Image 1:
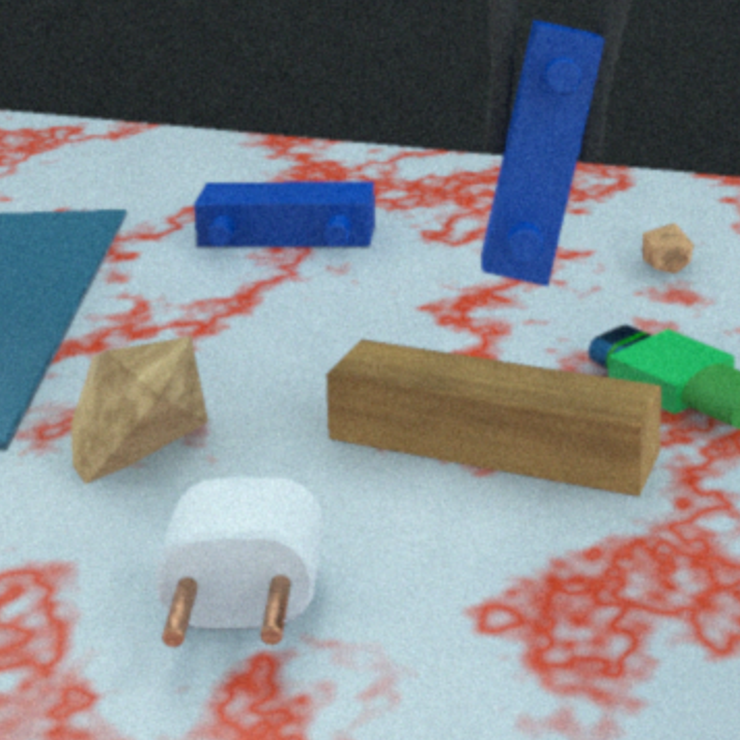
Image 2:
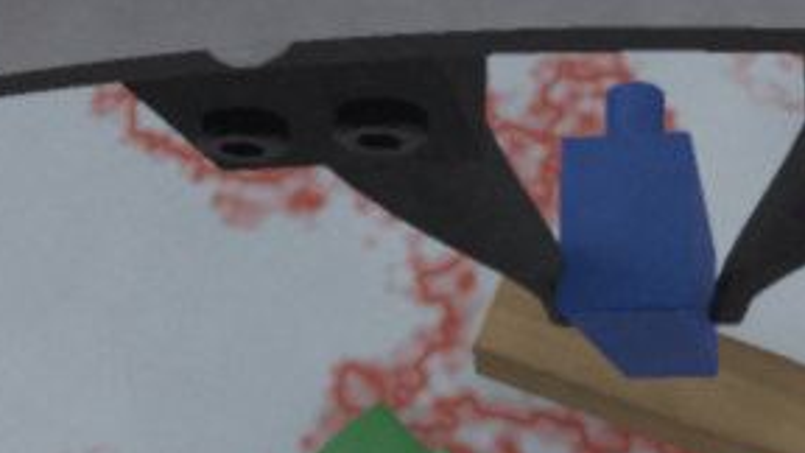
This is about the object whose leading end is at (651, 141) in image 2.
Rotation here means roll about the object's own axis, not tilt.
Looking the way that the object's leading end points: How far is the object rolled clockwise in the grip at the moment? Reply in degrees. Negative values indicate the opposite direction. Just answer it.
-7
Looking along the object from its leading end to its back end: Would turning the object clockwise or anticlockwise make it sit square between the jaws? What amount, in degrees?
7° anticlockwise
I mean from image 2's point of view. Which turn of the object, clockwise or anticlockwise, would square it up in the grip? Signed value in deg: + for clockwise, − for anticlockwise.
7
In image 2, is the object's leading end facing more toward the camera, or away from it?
Away
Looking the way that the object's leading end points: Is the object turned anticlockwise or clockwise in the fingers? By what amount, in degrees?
7° anticlockwise
